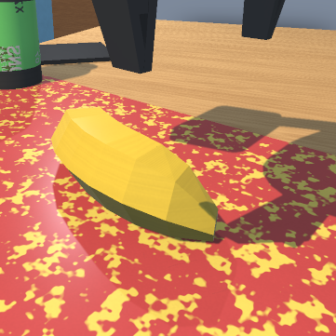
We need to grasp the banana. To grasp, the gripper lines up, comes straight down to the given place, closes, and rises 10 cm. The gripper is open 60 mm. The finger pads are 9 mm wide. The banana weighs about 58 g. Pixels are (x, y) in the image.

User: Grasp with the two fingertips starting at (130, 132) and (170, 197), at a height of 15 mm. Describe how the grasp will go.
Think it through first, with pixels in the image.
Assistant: Way in: a finger hits the banana at (159, 173).
Answer: A finger hits the banana on the way in.
